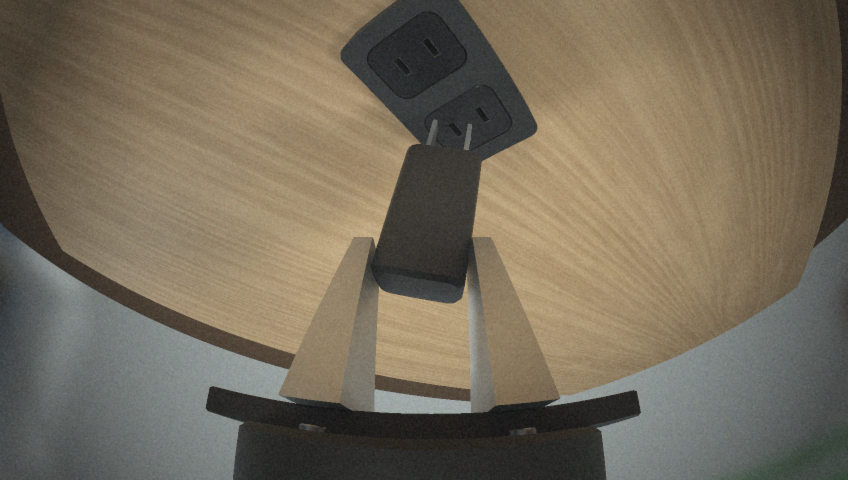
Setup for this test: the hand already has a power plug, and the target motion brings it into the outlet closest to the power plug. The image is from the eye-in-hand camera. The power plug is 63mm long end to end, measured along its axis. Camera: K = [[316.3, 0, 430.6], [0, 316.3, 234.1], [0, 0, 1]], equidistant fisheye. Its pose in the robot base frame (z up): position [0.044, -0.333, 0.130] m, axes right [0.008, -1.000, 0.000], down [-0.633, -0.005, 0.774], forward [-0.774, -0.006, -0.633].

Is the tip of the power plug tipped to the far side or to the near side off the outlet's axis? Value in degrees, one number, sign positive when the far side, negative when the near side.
-8
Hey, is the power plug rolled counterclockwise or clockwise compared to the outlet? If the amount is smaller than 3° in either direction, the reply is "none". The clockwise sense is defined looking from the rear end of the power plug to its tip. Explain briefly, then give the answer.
Across its tip, its midline runs from [433, 125] to [471, 129]
Matched to the outlet, that would run from [437, 133] to [468, 120]
So it's rolled about 36° clockwise
Answer: Clockwise
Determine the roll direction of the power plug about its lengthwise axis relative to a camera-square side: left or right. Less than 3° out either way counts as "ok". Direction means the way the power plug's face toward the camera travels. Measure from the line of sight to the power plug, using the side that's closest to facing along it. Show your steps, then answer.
Across its tip, its midline runs from [433, 125] to [471, 129]
Square to the camera, that would run from [433, 123] to [471, 131]
So it's rolled about 7° left
Answer: Left
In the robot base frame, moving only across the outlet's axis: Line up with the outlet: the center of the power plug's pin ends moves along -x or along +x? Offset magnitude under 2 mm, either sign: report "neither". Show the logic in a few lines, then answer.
Move right ≈ 6.5 mm, along [0.19, -0.98, 0.00]
Move to the far side ≈ 4.9 mm, along [-0.98, -0.19, 0.00]
x: 6.5 × 0.19 + 4.9 × -0.98 = -3.6 mm
Answer: -x
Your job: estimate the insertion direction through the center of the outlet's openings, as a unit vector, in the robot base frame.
[0.00, 0.00, -1.00]
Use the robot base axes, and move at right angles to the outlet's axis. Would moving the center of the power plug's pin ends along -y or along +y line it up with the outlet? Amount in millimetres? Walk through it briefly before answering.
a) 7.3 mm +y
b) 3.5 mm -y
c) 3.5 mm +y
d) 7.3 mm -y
Move right ≈ 6.5 mm, along [0.19, -0.98, 0.00]
Move to the far side ≈ 4.9 mm, along [-0.98, -0.19, 0.00]
y: 6.5 × -0.98 + 4.9 × -0.19 = -7.3 mm
Answer: d
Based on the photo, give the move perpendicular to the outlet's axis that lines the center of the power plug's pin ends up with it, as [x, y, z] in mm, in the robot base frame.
[-3.6, -7.3, 0.0]
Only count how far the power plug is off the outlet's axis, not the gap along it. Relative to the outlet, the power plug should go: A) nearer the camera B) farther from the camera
B
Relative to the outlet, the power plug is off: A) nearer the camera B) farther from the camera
A
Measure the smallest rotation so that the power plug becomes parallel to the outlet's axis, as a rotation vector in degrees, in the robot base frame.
[11, 10, 0]
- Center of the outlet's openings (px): [468, 122]
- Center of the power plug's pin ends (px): [452, 127]
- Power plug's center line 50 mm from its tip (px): [426, 245]
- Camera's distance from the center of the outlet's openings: 13.0 cm
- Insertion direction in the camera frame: [0.00, -0.77, 0.63]
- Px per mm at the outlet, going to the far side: 2.1
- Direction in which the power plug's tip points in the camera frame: [0.18, -0.85, 0.49]
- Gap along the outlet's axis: 9.9 mm
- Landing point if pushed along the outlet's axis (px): [451, 114]
